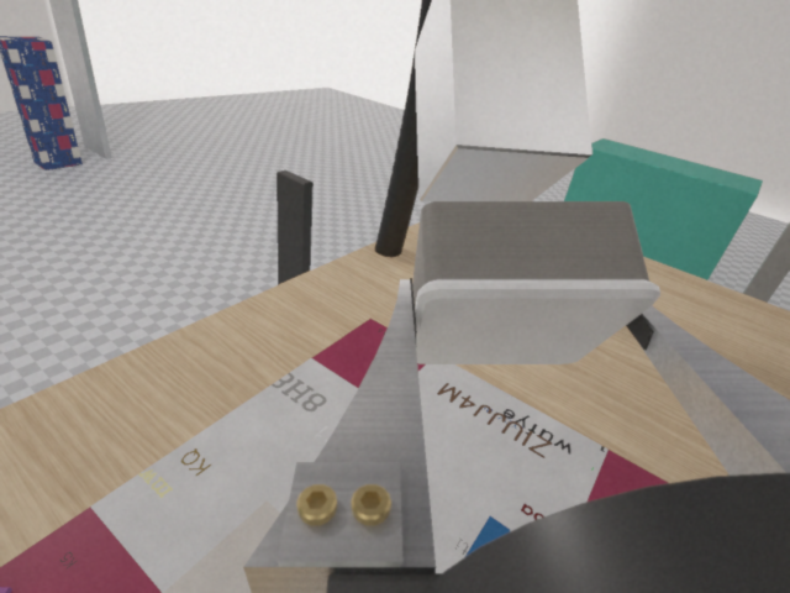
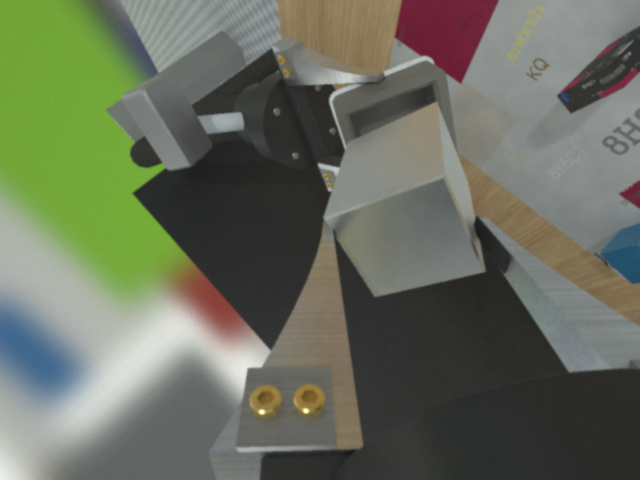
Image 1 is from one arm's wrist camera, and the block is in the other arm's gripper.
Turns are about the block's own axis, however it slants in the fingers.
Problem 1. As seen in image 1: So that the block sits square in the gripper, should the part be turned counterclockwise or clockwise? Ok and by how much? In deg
Counterclockwise, 31°
